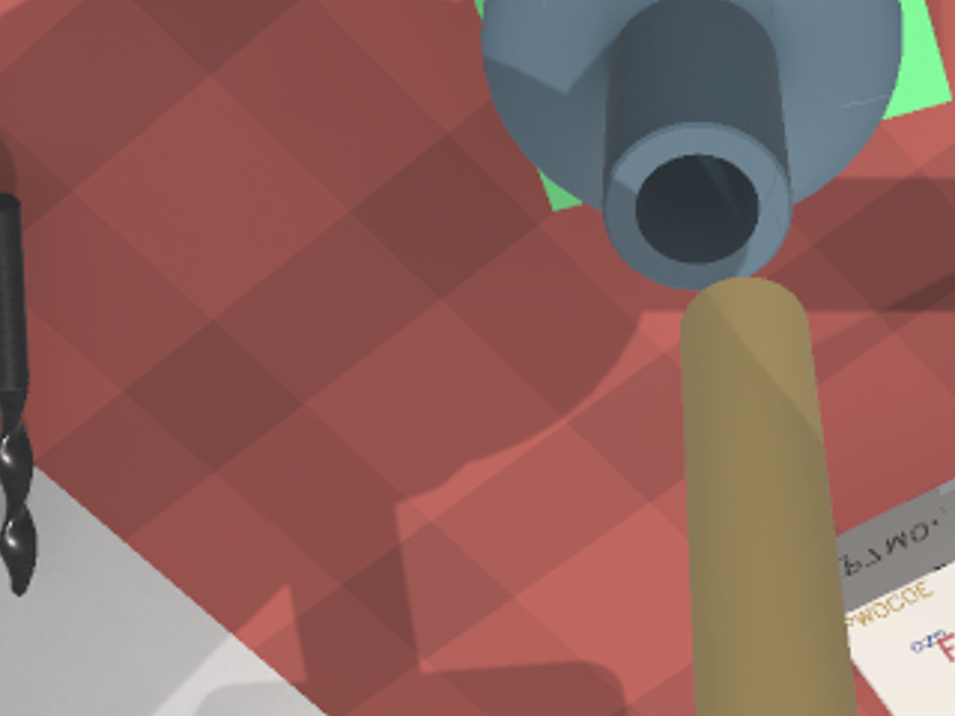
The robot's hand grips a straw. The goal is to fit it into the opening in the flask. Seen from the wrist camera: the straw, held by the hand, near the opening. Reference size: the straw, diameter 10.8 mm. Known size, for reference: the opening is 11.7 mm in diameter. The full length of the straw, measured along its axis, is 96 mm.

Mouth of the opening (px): (697, 209)
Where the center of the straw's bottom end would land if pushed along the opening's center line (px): (735, 188)

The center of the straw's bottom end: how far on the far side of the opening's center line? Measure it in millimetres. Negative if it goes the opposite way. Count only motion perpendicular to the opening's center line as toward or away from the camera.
-2.0
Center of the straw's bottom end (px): (744, 331)
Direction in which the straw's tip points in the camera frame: [0.00, -0.51, 0.86]
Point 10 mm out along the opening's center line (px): (699, 261)

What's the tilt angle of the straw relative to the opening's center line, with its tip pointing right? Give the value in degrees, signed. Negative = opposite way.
-0.6
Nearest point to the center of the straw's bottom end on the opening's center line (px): (701, 354)

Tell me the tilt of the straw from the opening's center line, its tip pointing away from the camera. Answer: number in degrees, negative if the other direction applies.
-2.1
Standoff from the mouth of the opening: 26.1 mm
